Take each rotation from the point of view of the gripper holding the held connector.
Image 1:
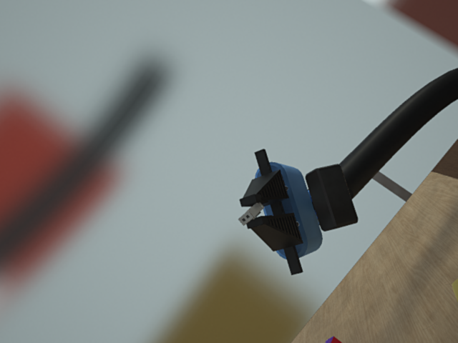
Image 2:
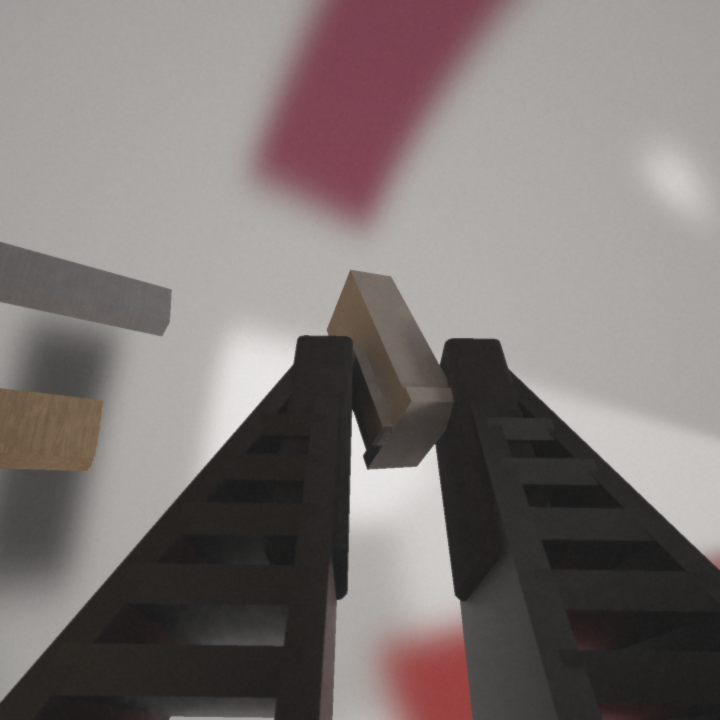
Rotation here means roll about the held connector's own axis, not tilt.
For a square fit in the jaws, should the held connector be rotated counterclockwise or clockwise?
Counterclockwise

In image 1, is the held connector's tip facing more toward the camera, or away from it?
Toward
